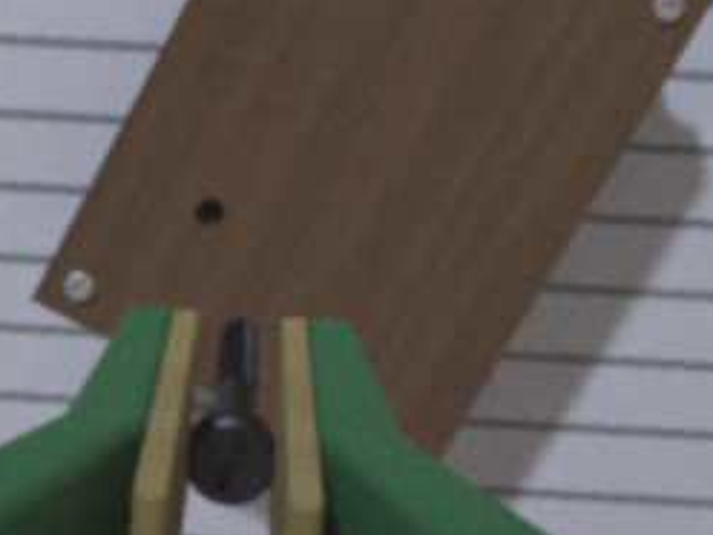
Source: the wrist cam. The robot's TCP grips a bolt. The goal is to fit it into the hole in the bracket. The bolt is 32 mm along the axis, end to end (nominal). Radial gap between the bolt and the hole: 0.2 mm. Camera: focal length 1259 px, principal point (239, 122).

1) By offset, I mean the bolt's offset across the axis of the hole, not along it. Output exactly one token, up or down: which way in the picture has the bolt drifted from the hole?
down
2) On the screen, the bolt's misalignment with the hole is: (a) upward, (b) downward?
(b) downward
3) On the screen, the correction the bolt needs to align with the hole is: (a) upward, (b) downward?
(a) upward
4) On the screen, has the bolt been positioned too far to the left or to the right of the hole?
It has been positioned too far to the right.
